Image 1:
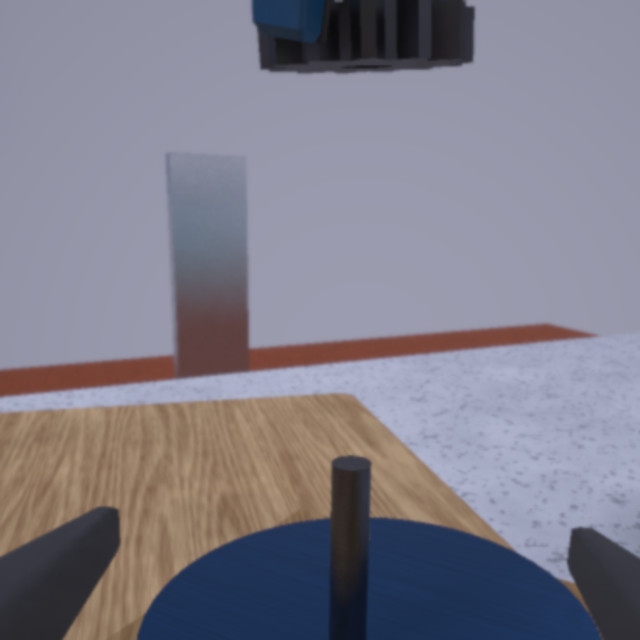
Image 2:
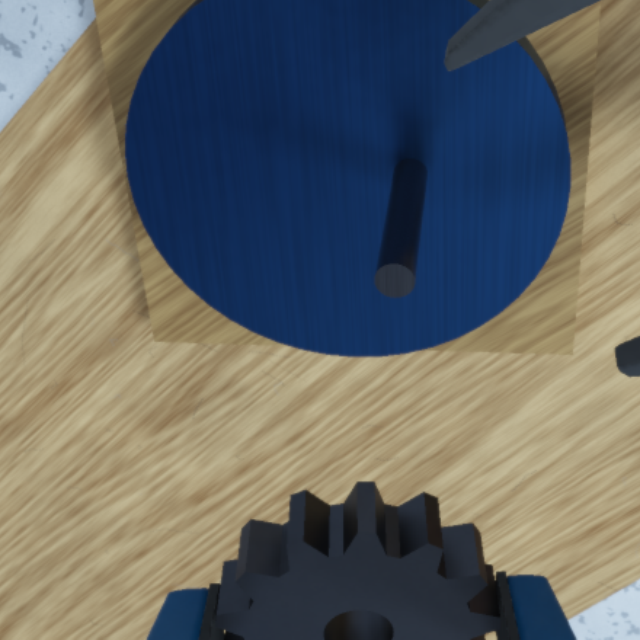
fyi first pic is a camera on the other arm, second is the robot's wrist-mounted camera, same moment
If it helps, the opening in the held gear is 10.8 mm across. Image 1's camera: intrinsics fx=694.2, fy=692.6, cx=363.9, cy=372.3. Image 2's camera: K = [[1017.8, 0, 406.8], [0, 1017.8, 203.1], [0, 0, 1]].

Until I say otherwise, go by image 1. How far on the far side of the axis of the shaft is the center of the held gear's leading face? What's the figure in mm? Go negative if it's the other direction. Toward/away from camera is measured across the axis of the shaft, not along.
-2.5
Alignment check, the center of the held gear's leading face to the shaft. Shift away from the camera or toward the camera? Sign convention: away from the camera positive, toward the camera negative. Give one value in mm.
2.5
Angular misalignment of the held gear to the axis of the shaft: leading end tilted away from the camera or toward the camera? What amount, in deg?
6° away
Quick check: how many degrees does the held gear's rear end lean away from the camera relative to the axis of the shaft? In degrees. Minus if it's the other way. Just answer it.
-6
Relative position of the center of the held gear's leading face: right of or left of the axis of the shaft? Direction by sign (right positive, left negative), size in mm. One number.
1.2
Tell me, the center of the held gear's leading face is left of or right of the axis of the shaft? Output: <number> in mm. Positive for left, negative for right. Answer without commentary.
-1.2
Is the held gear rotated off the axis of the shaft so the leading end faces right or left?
right
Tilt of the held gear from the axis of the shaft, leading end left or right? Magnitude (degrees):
3° right
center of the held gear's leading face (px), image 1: [366, 66]
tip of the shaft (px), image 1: [351, 462]
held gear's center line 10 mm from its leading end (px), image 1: [365, 12]
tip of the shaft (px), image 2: [394, 281]
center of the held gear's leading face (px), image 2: [358, 579]
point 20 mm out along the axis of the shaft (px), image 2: [387, 332]
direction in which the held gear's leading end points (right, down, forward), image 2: [-0.05, -0.50, 0.86]
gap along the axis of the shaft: 88.5 mm
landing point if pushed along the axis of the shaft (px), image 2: [401, 273]
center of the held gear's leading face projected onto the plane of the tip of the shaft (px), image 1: [356, 466]
